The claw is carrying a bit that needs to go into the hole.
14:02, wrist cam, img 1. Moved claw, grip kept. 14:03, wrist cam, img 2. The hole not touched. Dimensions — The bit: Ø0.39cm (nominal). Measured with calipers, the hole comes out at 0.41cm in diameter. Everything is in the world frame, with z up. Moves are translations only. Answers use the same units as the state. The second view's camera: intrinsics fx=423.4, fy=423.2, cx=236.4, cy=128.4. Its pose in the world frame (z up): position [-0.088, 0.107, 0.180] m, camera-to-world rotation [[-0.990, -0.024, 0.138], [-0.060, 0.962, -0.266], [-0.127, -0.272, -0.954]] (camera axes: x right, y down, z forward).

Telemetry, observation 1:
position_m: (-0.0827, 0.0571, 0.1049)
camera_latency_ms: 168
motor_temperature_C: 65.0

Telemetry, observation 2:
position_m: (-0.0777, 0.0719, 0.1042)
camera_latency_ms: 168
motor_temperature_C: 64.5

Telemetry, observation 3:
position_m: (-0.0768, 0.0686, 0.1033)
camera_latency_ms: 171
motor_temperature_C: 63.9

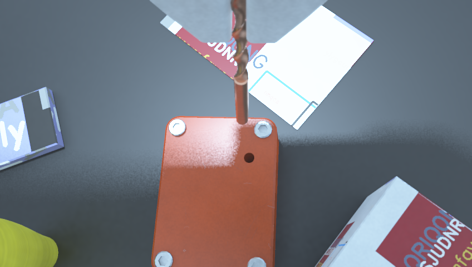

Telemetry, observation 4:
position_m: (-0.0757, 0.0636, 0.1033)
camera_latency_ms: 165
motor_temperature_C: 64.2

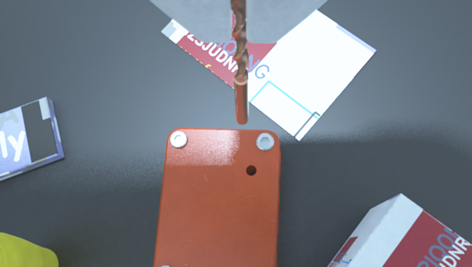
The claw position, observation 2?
(-0.0777, 0.0719, 0.1042)
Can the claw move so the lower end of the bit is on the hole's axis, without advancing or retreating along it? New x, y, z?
(-0.0761, 0.0744, 0.1033)
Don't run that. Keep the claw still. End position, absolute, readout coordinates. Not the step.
(-0.0757, 0.0636, 0.1033)
